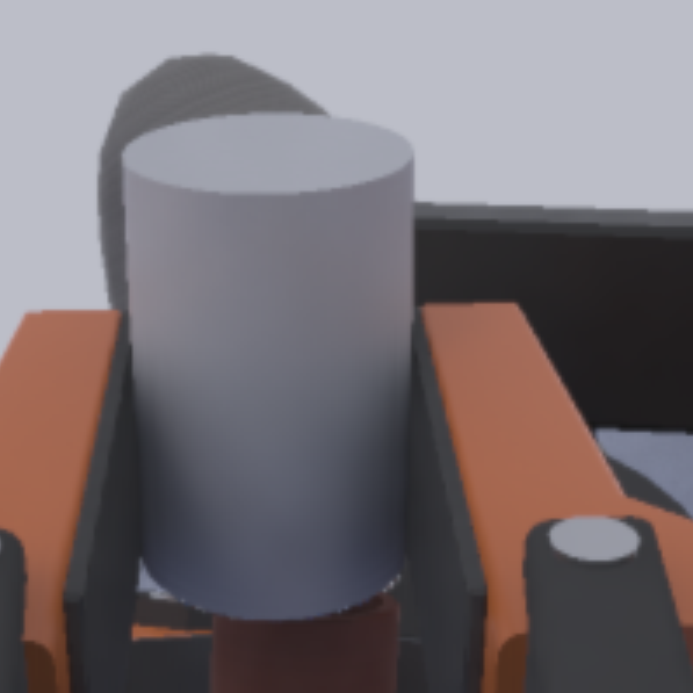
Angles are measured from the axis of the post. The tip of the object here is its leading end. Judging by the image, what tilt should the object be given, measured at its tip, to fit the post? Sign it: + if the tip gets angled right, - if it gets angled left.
-2.3°
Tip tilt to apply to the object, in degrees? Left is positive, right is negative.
+2.3°
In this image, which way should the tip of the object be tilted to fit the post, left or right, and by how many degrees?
Left, 2.3 degrees
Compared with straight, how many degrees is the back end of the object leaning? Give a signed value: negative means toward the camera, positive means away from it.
-19.1°
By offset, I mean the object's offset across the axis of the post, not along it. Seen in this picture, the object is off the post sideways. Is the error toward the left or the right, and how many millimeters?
Toward the left, 3 mm
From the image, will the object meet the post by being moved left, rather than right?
No
